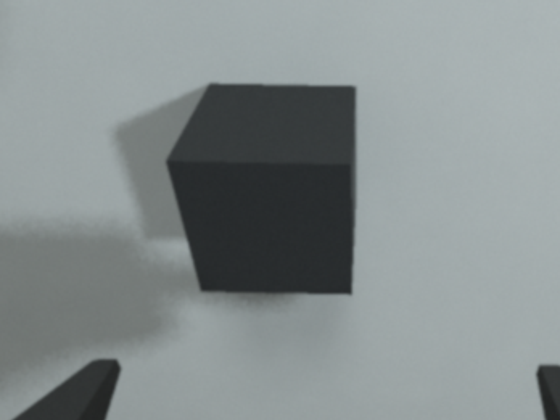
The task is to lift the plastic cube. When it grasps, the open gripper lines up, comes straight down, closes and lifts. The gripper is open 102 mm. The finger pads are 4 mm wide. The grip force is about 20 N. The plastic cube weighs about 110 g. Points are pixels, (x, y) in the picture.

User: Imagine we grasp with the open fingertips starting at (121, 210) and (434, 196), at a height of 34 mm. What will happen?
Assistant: It's held firmly, and lifts cleanly.
